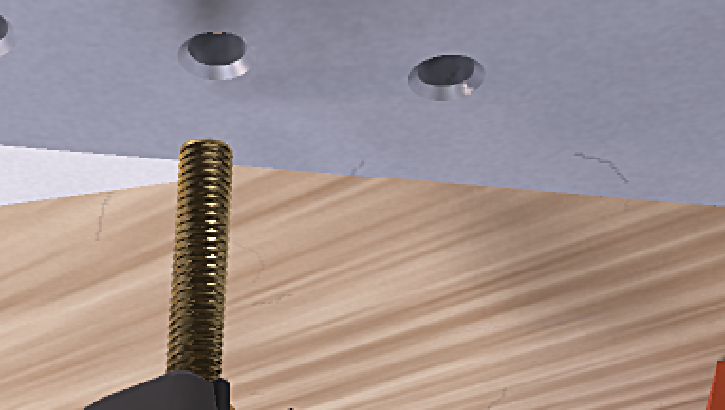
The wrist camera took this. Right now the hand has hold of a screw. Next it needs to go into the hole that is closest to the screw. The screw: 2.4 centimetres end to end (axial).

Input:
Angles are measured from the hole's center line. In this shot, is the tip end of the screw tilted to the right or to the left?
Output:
It's tilted to the right.
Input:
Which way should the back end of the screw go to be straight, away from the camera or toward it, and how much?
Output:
Toward the camera, 2 degrees.
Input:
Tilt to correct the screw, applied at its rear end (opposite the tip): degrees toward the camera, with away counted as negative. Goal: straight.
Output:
2°
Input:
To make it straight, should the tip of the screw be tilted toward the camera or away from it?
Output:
The tip should be tilted 2° away from the camera.
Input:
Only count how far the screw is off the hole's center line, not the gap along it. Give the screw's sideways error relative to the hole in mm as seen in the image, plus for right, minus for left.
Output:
-0.7 mm
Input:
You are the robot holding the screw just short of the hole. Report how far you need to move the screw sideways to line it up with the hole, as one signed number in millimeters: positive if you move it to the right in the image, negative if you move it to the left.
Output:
+0.7 mm
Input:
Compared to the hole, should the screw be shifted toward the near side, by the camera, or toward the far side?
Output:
Toward the near side, 3.5 mm.
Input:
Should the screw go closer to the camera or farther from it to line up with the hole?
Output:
Closer
